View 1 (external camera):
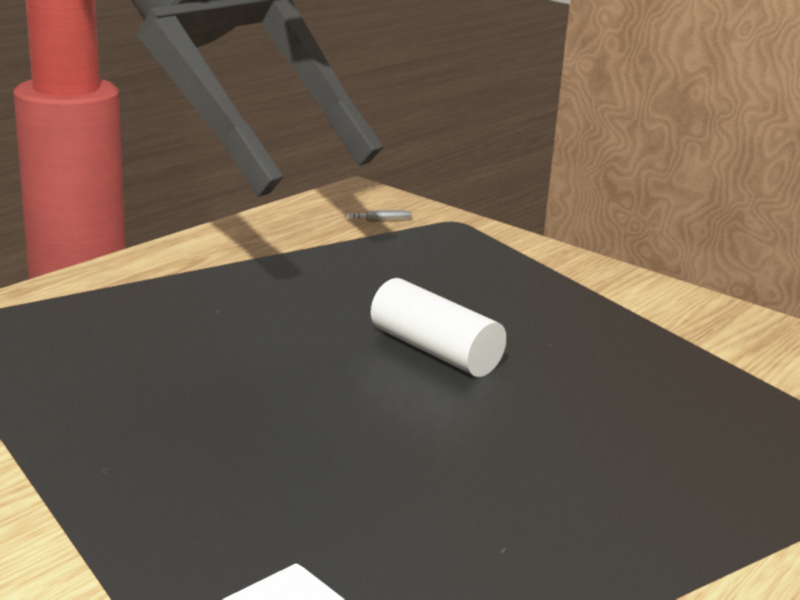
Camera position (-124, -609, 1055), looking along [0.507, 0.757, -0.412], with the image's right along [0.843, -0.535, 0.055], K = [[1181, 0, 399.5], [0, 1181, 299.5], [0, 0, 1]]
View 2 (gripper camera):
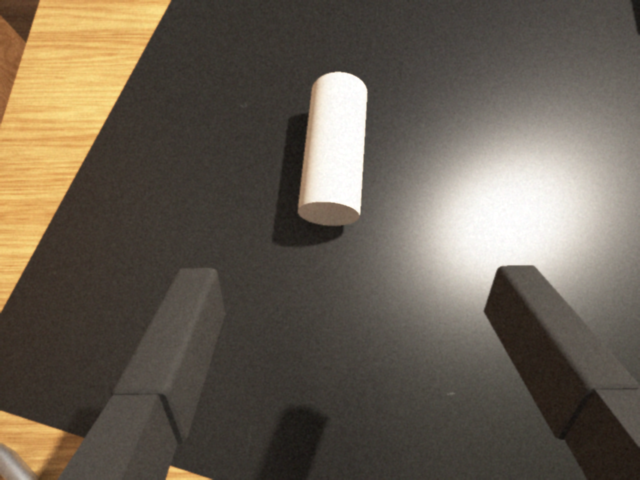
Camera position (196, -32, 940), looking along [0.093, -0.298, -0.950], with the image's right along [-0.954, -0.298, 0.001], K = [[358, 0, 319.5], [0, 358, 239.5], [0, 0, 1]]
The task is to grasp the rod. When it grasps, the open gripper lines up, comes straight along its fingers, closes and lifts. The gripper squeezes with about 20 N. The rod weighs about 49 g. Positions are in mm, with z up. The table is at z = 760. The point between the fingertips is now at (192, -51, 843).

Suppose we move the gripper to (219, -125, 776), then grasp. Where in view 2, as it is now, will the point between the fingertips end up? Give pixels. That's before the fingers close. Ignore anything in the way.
(331, 163)

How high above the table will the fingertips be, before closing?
16 mm

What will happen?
It's held firmly, and lifts cleanly.

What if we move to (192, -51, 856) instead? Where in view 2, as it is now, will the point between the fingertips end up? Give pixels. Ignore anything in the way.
(361, 281)

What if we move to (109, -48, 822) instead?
(609, 394)

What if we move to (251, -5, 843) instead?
(78, 398)
